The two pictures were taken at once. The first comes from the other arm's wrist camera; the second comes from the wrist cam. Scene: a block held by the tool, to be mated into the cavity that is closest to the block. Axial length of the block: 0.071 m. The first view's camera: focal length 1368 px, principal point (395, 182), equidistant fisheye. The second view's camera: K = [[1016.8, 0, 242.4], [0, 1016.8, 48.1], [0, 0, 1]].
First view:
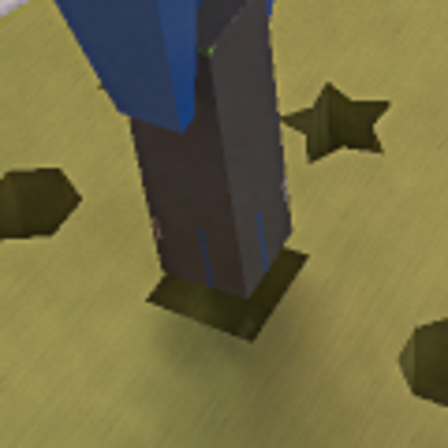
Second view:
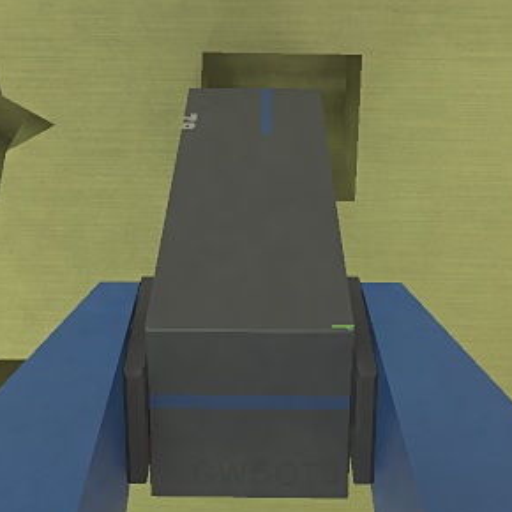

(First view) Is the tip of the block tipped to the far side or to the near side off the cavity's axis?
near side
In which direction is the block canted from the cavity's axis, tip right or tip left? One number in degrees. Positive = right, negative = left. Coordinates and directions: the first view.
1.3
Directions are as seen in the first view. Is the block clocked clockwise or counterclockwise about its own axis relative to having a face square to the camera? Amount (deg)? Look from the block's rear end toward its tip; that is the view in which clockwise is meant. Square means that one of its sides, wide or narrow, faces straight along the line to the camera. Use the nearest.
clockwise, 35.7°
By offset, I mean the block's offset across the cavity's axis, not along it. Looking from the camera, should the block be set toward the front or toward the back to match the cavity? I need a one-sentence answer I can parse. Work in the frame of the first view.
It should be set toward the front.
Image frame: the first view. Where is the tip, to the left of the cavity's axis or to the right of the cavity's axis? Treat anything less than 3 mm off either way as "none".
none
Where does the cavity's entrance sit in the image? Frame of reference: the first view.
(228, 278)
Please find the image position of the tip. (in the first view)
(227, 251)
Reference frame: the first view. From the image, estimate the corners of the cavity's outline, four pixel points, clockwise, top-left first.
(205, 218), (310, 255), (252, 343), (144, 301)
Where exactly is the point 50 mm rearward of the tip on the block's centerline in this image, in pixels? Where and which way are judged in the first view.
(200, 86)
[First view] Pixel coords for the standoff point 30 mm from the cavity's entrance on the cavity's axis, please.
(215, 187)
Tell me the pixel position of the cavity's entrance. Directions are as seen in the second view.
(280, 128)
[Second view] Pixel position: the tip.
(254, 147)
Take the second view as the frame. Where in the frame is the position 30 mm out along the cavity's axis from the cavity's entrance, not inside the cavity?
(285, 201)
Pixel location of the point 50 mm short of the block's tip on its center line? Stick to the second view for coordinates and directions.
(251, 307)
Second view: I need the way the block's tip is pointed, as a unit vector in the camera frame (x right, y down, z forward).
[0.02, -0.32, 0.95]
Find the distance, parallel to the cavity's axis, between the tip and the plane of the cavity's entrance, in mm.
3.3 mm
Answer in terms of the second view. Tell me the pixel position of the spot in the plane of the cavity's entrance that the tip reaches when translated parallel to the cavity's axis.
(254, 140)
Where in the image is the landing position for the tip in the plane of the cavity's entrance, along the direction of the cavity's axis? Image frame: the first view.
(229, 261)
